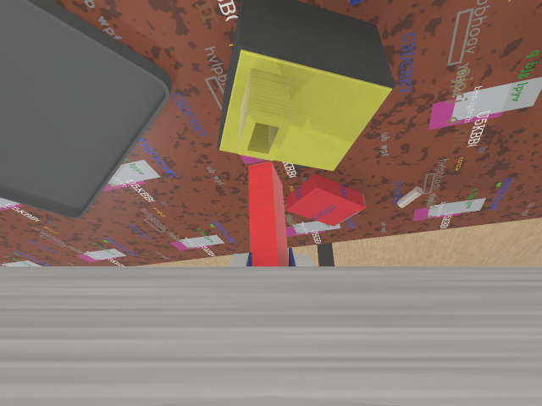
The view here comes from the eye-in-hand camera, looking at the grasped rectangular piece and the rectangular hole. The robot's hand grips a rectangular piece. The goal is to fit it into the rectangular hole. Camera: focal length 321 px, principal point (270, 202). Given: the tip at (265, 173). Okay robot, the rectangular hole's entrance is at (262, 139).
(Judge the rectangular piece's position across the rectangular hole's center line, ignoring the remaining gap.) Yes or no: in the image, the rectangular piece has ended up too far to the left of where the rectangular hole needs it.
No
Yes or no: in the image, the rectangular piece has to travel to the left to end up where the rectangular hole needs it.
Yes
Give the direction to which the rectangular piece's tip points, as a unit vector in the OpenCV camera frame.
[-0.05, -0.86, 0.52]
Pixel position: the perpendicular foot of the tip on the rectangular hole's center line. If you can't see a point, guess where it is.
(261, 171)
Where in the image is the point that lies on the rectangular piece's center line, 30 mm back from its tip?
(269, 241)
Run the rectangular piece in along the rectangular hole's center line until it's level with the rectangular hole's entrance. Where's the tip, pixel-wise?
(266, 141)
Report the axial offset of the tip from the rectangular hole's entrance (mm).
17.2 mm
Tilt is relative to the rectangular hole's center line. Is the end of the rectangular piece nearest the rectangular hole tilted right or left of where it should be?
left
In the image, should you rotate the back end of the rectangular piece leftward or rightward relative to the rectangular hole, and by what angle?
Leftward, 3.1°
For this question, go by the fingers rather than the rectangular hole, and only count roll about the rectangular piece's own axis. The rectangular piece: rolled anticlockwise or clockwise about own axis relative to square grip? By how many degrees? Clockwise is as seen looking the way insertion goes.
Anticlockwise, 15.9 degrees
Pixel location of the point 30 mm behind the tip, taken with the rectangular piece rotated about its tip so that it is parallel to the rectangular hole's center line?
(265, 240)
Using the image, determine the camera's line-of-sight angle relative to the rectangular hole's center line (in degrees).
46.5 degrees
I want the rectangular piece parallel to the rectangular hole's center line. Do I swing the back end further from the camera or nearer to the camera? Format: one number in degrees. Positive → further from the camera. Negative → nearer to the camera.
-1.1
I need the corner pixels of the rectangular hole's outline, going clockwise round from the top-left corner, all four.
(255, 122), (279, 127), (268, 154), (246, 150)
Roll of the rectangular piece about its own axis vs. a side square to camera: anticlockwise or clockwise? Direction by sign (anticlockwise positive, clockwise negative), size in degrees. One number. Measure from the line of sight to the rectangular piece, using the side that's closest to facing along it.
14.8
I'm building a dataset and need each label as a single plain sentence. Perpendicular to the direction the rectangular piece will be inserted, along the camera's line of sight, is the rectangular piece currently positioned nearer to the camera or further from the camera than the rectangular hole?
It is positioned further from the camera.
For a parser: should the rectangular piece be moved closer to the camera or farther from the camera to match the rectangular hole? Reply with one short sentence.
It should be moved closer to the camera.
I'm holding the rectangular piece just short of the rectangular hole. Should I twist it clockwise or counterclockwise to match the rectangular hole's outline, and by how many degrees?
Clockwise, 31.7 degrees.
